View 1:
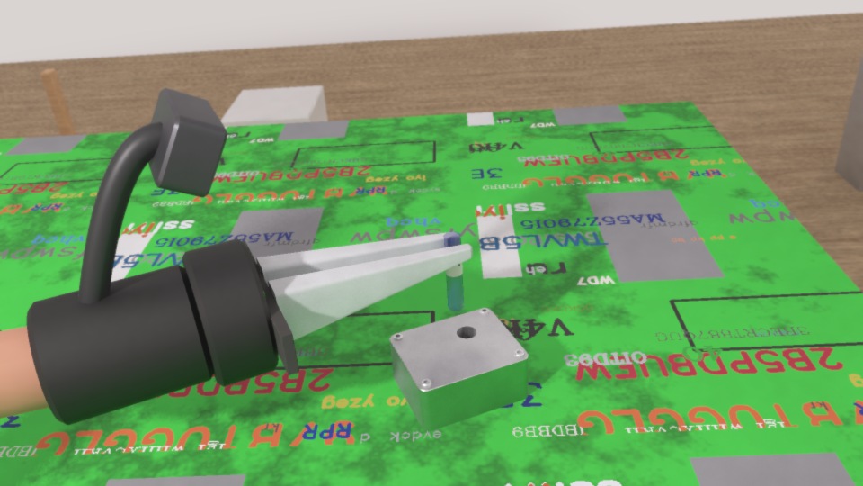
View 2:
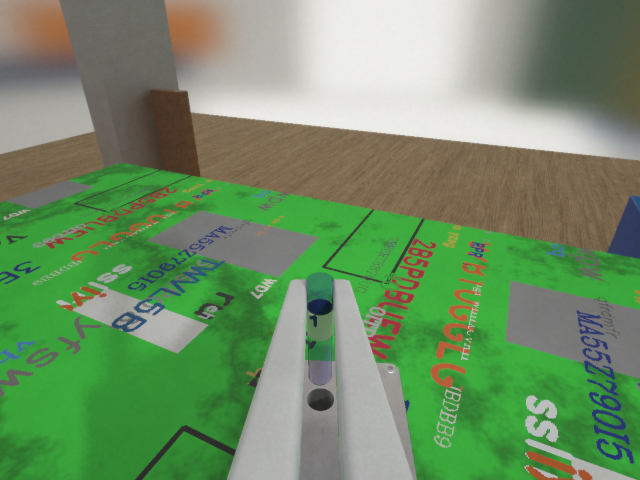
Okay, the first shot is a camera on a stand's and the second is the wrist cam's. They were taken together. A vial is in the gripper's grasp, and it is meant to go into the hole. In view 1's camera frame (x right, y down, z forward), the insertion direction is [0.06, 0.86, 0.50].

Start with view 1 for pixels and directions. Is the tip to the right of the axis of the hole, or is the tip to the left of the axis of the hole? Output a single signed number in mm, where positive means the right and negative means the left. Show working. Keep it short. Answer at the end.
Tip at [456, 307], hole at [466, 332]
Gap along the axis ≈ 22.1 mm
Pushed straight in, it lands at [457, 335]
Its miss has a component of 9.2 px to the left
Scale that way ≈ 1.55 px/mm
Offset = 9.2 / 1.55 = 5.9 mm
So: -5.9
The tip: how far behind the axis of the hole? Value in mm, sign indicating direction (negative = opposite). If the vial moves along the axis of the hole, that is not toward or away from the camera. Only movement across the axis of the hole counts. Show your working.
View 1: tip at [456, 307], hole at [466, 332]
View 2: tip at [319, 377], hole at [320, 399]
Let g be the gap along the axis, d the offset away from view 1's camera, and s the offset to the right in view 1
s ≈ -6.0 mm
In view 1 it looks 16.0 mm out along the axis: 0.8 g + 0.61 d = 16.0
In view 2 it looks -0.3 mm across the axis (right is positive): -0.9 d + 0.43 s = -0.3
Solving: g = 21.9 mm, d = -2.5 mm
So: -2.5
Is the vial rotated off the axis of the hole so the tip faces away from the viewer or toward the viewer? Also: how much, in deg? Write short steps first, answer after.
Tip at [456, 307]
50 mm back along its center line: [452, 238]
If it were straight, that would be at [452, 238]
The difference has a component of 0.0 px away from the viewer
At about 0.84 px/mm, that's 0.0 / 0.84 = 0.0 mm
Its tail end leans asin(0.0 / 50) = 0° that way
So: 0°
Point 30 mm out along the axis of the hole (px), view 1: [464, 294]
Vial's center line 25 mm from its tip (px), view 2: [319, 333]
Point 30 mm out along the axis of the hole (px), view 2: [320, 353]
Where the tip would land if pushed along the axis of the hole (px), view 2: [319, 410]
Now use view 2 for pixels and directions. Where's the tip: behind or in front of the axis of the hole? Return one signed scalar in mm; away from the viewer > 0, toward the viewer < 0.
-6.5
